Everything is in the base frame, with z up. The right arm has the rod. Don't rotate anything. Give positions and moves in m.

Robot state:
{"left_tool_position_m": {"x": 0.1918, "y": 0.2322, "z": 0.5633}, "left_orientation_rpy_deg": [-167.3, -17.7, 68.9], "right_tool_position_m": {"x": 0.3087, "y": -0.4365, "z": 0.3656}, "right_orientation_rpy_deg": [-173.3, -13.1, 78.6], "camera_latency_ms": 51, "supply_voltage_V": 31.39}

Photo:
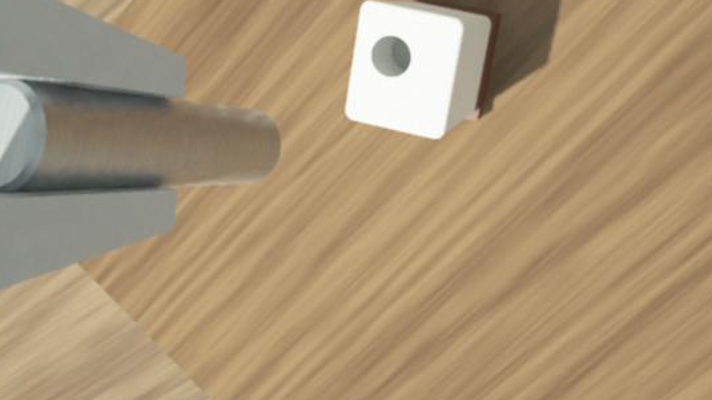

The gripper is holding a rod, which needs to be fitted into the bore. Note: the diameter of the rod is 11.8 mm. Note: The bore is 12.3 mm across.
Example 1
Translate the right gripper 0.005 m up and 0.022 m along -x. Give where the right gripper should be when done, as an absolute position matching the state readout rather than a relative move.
{"x": 0.2867, "y": -0.4365, "z": 0.3706}
